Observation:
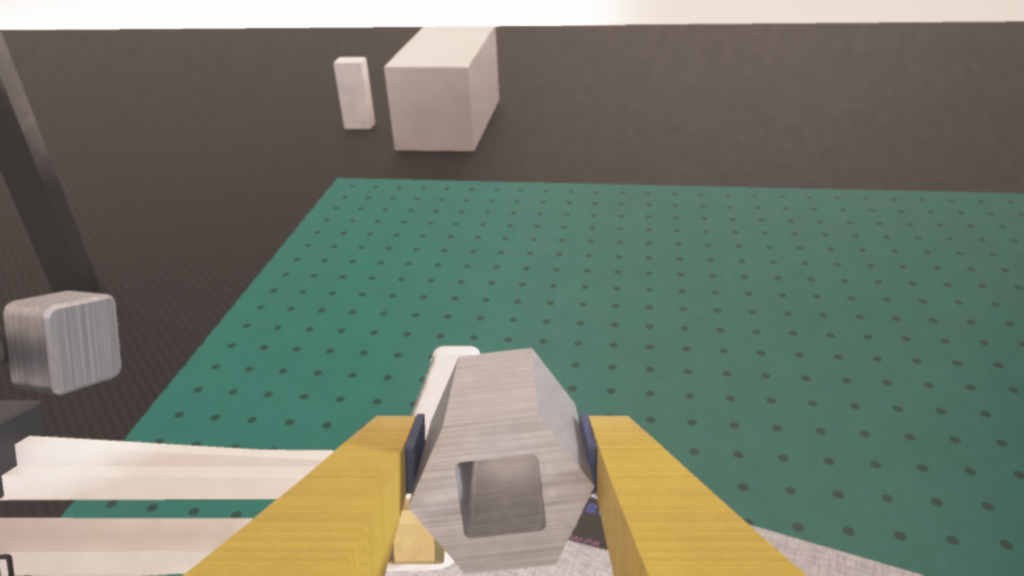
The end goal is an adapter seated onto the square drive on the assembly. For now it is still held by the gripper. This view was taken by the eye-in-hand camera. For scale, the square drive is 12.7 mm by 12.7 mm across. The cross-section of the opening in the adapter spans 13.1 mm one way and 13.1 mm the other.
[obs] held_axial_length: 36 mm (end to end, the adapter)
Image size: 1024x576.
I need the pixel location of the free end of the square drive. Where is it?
(414, 542)

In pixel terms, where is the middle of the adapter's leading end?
(502, 411)

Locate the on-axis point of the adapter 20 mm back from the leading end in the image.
(501, 453)

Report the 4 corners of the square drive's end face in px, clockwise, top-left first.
(389, 519), (437, 519), (438, 564), (390, 564)

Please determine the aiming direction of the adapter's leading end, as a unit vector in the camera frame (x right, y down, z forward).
[0.00, -0.21, 0.98]

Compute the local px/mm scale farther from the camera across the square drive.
4.3

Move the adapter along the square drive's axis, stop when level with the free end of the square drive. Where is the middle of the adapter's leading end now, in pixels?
(503, 404)

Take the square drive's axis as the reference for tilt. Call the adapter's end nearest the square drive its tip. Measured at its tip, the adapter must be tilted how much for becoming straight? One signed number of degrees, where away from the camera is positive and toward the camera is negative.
+2°

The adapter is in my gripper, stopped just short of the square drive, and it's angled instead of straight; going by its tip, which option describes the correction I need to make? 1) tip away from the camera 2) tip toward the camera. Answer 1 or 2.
1

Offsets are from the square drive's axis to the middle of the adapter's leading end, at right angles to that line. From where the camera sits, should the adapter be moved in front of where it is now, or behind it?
behind

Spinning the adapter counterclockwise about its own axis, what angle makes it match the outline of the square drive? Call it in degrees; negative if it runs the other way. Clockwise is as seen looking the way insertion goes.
-7
